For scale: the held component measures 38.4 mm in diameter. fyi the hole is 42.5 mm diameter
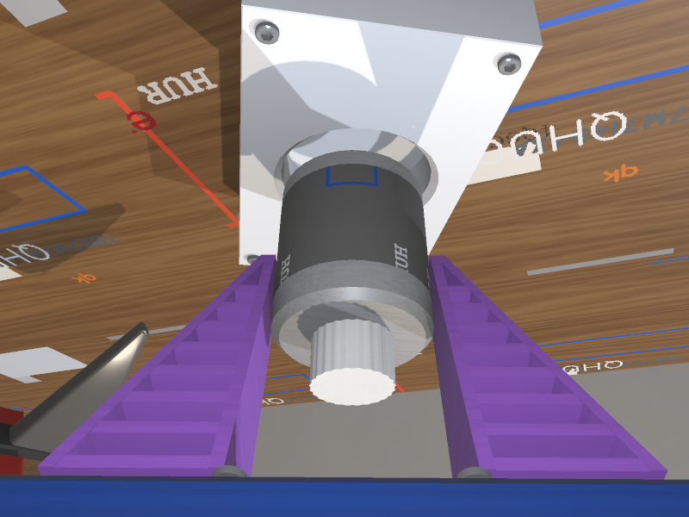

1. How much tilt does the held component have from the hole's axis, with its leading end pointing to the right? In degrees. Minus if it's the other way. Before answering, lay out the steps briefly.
Leading end at (352, 196)
50 mm back along its center line: (352, 356)
If it were straight, that would be at (351, 368)
The difference has a component of 0.8 px to the right
At about 4.26 px/mm, that's 0.8 / 4.26 = 0.2 mm
Its back end leans asin(0.2 / 50) = 0° that way
=> 0
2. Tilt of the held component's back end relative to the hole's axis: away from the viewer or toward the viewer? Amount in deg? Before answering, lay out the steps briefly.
Leading end at (352, 196)
50 mm back along its center line: (352, 356)
If it were straight, that would be at (351, 368)
The difference has a component of 9.9 px toward the viewer
At about 1.47 px/mm, that's 9.9 / 1.47 = 6.7 mm
Its back end leans asin(6.7 / 50) = 8° that way, so its leading end points away from the viewer
=> 8° toward
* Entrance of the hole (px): (356, 183)
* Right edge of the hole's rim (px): (430, 183)
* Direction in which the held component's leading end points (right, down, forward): [0.00, -0.80, 0.60]
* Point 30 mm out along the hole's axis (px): (355, 277)
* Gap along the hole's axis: 4.8 mm
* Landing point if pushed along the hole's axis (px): (352, 182)
